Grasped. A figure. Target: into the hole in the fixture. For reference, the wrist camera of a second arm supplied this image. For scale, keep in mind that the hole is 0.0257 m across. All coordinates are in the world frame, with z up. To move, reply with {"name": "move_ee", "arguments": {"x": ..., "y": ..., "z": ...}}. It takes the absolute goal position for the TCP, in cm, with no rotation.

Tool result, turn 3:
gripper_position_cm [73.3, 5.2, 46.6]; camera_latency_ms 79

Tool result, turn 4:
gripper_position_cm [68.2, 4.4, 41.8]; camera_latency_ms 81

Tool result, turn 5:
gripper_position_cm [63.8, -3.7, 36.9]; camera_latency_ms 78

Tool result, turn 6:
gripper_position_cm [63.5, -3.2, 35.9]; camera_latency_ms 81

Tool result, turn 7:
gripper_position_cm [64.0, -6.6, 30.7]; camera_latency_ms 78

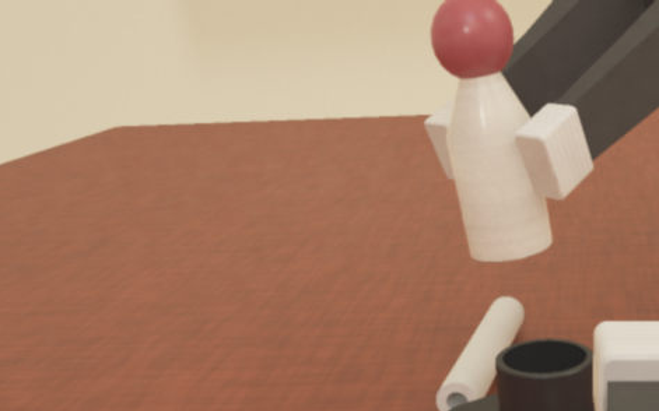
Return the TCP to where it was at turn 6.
{"name": "move_ee", "arguments": {"x": 63.5, "y": -3.2, "z": 35.9}}
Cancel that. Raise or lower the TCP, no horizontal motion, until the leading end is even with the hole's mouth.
{"name": "move_ee", "arguments": {"x": 64.0, "y": -6.6, "z": 27.2}}
